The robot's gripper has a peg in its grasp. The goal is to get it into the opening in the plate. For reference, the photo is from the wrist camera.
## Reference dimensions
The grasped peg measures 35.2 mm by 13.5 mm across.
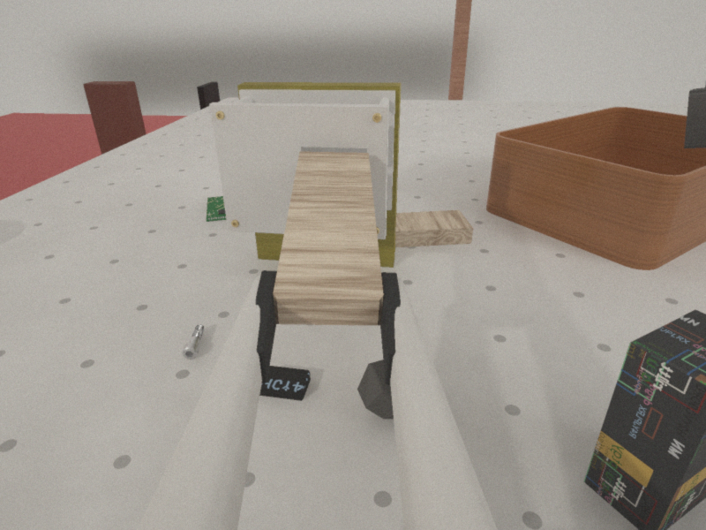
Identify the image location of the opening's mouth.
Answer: (333, 160)
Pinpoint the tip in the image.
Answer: (334, 163)
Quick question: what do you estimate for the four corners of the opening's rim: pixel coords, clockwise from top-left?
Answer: (300, 146), (367, 148), (366, 174), (302, 171)
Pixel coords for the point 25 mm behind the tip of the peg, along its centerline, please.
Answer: (333, 185)
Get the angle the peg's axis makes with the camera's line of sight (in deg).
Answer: 24 degrees
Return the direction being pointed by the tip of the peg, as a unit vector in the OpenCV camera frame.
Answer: [0.00, -0.59, 0.81]
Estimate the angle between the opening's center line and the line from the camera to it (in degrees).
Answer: 20 degrees
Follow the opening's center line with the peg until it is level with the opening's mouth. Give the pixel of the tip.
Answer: (336, 160)
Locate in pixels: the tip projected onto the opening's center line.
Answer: (331, 163)
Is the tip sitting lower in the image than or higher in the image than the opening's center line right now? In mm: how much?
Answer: 0 mm
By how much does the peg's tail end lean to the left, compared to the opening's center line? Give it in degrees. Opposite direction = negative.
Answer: -9
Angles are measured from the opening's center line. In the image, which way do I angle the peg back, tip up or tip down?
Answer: Tip down
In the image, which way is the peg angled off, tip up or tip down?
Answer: Tip up
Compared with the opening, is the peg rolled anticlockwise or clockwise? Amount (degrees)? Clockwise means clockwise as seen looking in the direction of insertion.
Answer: Clockwise, 3 degrees
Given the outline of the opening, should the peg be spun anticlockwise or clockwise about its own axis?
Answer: Anticlockwise
